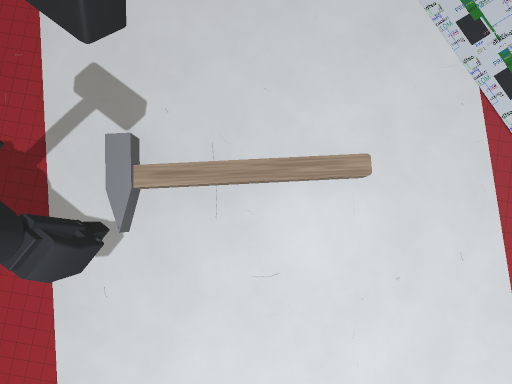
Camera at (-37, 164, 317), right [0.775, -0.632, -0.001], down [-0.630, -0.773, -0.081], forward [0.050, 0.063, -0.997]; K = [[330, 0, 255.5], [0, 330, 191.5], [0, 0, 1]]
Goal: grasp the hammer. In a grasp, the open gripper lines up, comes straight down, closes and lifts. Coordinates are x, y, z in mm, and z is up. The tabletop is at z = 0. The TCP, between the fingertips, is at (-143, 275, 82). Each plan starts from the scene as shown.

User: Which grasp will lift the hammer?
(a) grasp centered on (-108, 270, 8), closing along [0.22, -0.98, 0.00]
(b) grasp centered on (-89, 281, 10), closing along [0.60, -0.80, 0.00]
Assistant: (a)
